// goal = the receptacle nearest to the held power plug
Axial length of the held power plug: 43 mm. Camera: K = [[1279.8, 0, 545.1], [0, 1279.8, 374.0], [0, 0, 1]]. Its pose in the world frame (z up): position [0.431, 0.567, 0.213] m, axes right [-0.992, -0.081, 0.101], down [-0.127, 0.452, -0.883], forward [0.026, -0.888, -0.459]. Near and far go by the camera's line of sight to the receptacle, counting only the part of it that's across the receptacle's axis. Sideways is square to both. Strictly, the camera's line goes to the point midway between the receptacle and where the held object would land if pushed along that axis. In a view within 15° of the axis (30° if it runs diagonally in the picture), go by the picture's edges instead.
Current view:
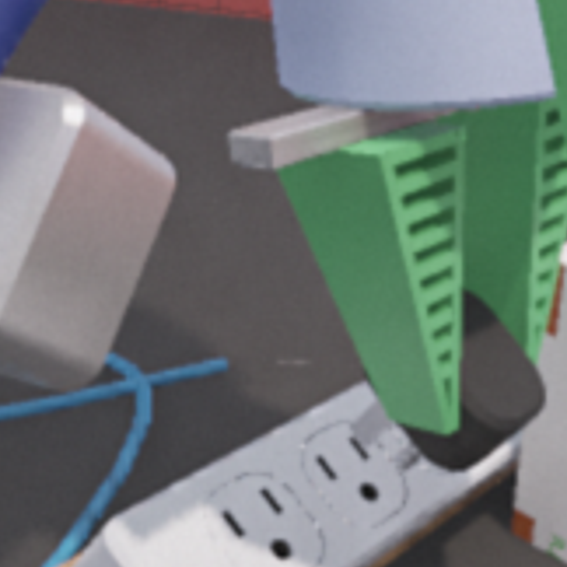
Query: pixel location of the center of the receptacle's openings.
(355, 474)
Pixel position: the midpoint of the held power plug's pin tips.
(387, 443)
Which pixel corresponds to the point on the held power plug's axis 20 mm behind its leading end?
(430, 402)
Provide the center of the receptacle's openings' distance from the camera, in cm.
33.0 cm
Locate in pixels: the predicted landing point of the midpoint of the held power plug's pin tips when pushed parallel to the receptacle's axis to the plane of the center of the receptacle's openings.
(353, 475)
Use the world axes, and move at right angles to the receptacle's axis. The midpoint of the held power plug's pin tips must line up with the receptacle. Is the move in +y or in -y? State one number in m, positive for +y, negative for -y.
-0.001
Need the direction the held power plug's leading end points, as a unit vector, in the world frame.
[0.53, -0.27, -0.80]
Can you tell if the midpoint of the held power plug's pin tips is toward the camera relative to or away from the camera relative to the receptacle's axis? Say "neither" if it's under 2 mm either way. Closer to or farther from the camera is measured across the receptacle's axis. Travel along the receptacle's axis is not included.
neither
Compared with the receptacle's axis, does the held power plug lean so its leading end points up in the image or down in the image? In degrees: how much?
0.0°
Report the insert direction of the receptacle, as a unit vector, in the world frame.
[0.53, -0.27, -0.80]
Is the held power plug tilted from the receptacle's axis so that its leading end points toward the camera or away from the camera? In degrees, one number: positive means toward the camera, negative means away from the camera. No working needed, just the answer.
0.0
